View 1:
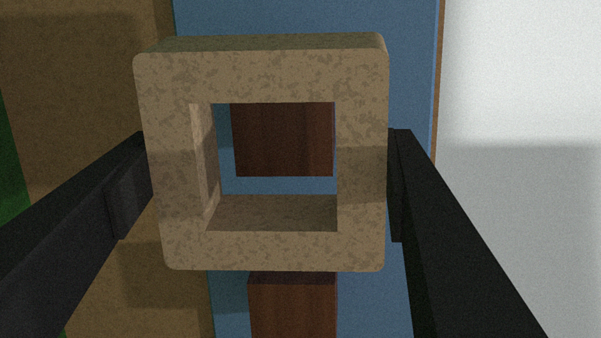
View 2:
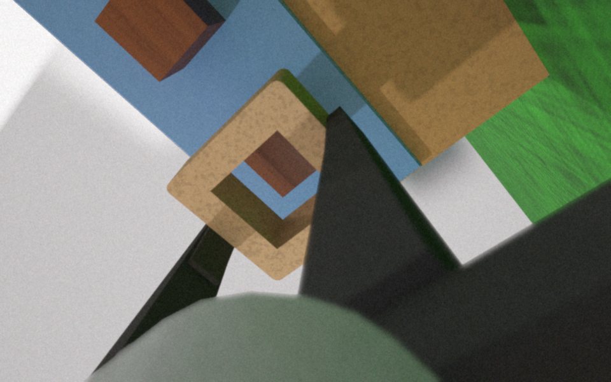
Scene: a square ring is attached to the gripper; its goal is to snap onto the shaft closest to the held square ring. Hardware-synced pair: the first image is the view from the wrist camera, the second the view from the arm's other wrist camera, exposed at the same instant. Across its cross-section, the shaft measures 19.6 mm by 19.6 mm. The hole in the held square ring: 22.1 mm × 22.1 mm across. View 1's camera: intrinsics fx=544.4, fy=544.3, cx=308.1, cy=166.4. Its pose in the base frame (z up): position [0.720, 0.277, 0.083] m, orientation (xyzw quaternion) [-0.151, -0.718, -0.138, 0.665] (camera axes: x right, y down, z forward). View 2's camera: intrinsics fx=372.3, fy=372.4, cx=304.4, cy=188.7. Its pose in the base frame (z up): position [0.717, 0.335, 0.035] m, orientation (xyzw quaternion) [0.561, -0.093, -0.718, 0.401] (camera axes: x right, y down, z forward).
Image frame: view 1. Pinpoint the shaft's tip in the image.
[281, 130]
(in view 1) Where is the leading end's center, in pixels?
[276, 139]
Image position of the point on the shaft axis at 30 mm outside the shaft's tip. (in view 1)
[257, 201]
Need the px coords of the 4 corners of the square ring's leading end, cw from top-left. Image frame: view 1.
[160, 36], [384, 31], [380, 230], [187, 229]
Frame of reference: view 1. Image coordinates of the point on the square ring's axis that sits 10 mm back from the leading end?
[269, 161]
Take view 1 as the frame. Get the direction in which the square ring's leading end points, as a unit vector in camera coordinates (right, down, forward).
[0.07, -0.40, 0.91]
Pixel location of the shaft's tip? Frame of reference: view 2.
[283, 154]
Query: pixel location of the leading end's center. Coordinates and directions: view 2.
[283, 169]
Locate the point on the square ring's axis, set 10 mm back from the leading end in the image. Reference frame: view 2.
[279, 187]
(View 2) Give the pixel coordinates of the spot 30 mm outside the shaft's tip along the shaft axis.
[269, 210]
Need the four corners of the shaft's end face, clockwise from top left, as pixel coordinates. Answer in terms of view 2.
[234, 152], [283, 105], [332, 157], [282, 197]
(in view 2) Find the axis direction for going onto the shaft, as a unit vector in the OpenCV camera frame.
[0.05, -0.47, 0.88]
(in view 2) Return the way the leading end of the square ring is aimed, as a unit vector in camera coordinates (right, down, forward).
[0.05, -0.47, 0.88]
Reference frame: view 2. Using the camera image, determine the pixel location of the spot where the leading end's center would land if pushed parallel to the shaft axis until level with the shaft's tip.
[285, 157]
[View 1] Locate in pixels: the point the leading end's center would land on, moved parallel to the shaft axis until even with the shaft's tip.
[281, 125]
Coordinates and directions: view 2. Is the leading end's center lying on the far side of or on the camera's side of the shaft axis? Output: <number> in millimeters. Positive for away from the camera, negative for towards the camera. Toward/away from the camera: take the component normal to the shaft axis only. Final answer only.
0.7
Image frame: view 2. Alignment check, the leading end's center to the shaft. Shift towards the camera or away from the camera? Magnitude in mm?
towards, 0.7 mm
